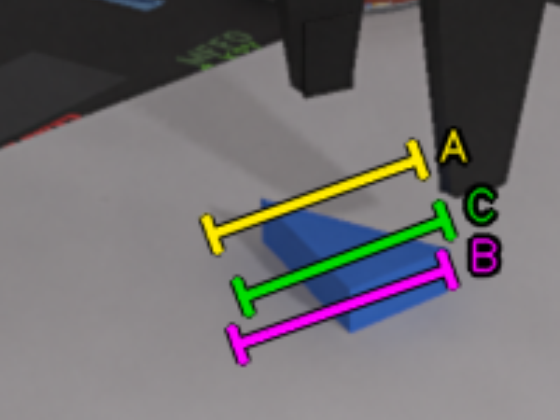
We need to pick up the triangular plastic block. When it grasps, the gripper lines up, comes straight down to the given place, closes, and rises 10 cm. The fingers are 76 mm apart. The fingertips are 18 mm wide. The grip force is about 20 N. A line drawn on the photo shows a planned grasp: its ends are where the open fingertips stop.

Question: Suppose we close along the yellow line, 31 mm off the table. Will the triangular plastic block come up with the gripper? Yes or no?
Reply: No
